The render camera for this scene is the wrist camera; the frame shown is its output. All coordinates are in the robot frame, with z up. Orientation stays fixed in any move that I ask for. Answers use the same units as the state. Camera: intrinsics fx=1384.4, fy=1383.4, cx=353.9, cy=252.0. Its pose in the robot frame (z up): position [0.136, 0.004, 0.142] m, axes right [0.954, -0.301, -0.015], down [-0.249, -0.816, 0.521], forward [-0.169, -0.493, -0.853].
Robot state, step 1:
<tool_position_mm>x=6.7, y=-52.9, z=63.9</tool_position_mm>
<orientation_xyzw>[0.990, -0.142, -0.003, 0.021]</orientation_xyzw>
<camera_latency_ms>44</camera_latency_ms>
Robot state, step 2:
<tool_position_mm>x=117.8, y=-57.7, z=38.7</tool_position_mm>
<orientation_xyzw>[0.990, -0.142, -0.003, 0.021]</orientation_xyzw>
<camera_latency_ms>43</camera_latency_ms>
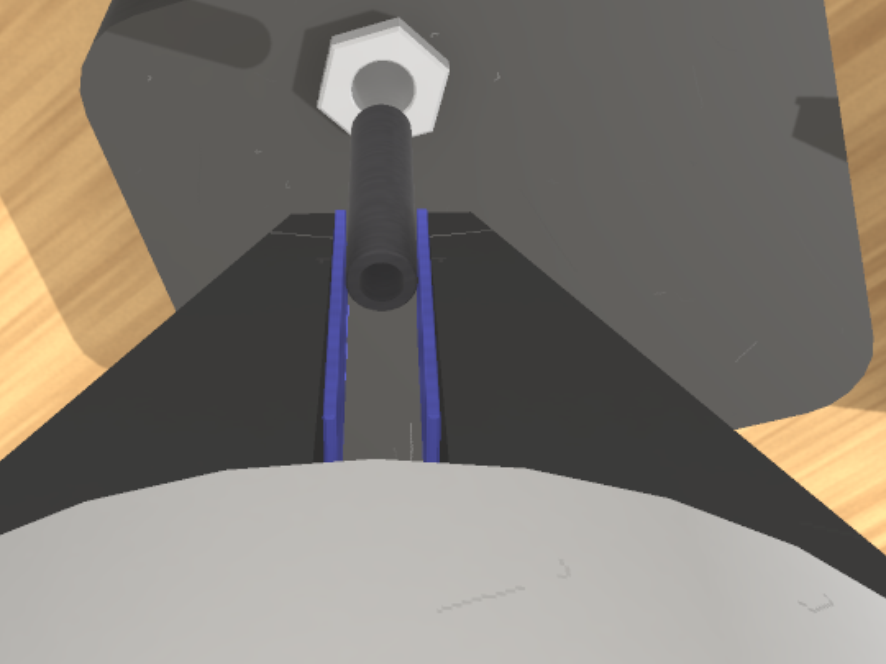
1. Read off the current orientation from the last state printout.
[0.990, -0.142, -0.003, 0.021]

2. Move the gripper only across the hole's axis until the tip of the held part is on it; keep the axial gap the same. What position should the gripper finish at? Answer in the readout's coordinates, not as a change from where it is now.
x=118.0, y=-57.6, z=38.7

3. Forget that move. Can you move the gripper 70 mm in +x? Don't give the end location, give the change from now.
x=70.0, y=0.0, z=0.0
